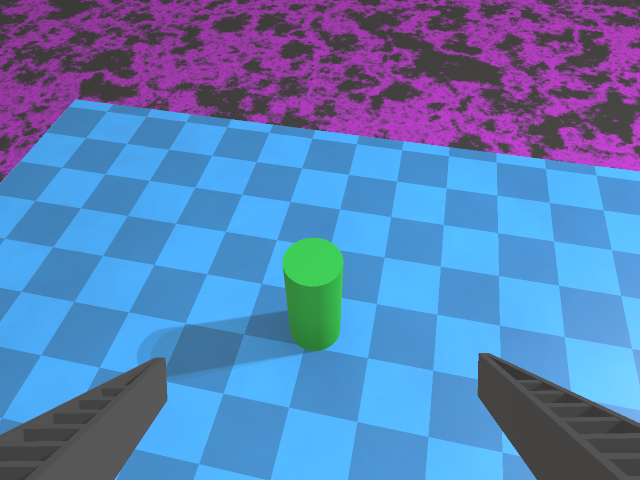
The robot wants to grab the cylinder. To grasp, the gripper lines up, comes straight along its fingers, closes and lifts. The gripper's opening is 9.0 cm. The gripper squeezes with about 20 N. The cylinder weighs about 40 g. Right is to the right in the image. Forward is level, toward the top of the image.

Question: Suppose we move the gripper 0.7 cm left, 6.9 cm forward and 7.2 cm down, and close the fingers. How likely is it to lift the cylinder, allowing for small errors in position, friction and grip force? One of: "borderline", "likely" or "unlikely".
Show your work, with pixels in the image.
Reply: Open fingertips: (217, 307) and (400, 304)
Their height above the table: 4.8 cm
Way in: clear.
The fingers overlap it by 0.6 cm from their tips.
They only catch its edge, so the first finger pushes it aside.
Answer: unlikely

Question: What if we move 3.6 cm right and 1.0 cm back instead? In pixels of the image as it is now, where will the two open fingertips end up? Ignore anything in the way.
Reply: (290, 412) and (617, 408)

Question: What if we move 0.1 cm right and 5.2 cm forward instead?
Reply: (198, 239) and (450, 236)

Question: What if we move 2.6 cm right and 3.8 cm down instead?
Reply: (268, 424) and (527, 420)

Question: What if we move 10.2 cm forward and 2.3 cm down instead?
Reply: (223, 186) and (420, 183)
